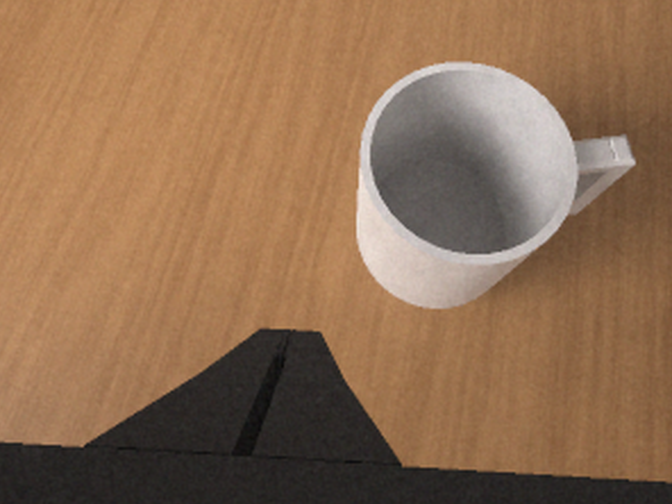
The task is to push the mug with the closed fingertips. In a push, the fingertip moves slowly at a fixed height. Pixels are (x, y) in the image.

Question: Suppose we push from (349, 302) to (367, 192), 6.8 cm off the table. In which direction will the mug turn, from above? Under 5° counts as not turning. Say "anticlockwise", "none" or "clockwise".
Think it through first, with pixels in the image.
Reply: In the image, it goes mostly up.
The center of mass is at (459, 201). Projected to the push's height, it's at (467, 185).
The push's line passes left of the center of mass.
Pushing up, left of the center of mass, turns it clockwise.
Answer: clockwise
